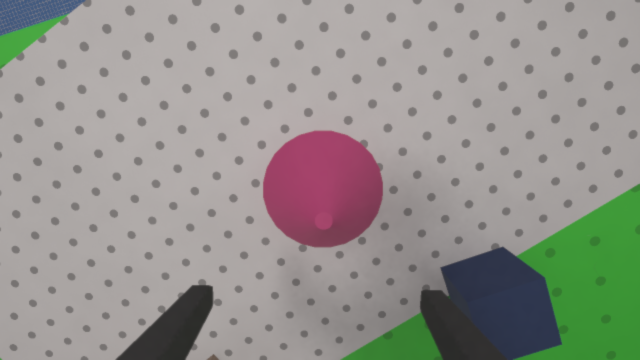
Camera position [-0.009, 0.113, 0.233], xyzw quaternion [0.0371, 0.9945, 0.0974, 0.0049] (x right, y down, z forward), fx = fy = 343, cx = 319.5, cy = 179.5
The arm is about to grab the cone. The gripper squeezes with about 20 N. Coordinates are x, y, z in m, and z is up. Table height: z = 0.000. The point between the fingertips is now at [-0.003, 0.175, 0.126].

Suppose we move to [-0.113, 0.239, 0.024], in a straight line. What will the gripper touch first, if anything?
The cube

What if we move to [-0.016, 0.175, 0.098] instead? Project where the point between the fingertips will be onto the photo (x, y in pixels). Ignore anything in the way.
[348, 260]

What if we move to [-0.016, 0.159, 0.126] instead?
[351, 249]

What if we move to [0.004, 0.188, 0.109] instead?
[300, 305]
